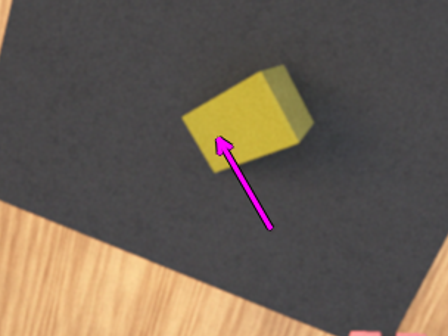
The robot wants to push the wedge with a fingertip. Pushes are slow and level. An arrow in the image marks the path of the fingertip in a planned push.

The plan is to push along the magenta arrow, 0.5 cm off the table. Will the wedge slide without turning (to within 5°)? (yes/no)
no
